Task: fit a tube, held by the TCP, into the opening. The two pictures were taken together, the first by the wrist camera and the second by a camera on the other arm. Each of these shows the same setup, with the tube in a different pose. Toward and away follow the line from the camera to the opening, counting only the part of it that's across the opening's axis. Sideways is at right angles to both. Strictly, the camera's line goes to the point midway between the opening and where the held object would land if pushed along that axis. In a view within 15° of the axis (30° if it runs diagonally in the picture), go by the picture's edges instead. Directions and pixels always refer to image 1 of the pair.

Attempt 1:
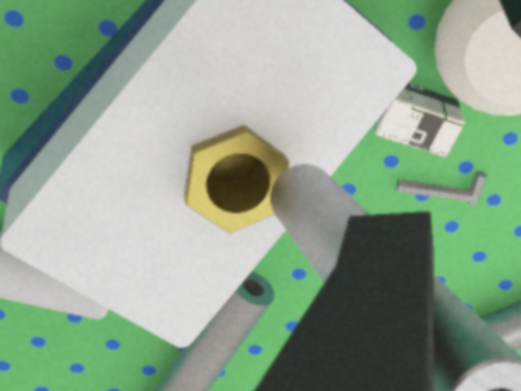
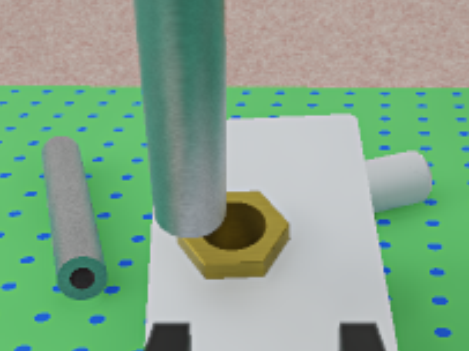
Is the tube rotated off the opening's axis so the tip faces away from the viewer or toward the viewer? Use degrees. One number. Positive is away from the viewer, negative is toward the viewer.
+5

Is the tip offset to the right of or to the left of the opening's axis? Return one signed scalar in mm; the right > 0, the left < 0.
+14.4

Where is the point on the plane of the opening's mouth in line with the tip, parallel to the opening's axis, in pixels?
(289, 174)

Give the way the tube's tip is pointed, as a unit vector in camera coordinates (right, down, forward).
[-0.37, -0.22, 0.90]

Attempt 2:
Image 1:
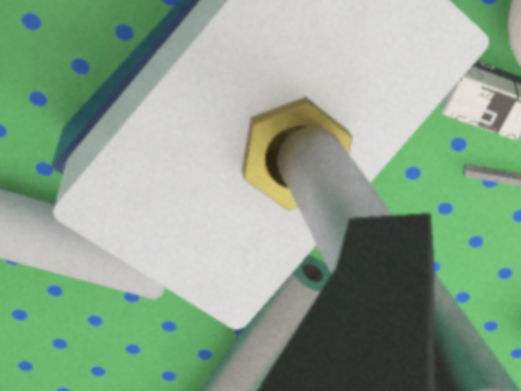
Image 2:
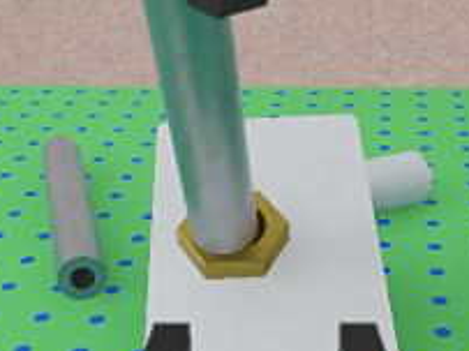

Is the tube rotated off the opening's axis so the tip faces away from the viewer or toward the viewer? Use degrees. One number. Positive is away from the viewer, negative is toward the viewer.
-2

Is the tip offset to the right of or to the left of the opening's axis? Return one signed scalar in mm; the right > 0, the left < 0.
+3.1

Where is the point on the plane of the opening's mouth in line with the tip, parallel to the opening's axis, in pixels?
(310, 156)

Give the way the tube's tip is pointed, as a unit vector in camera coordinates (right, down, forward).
[-0.34, -0.34, 0.88]
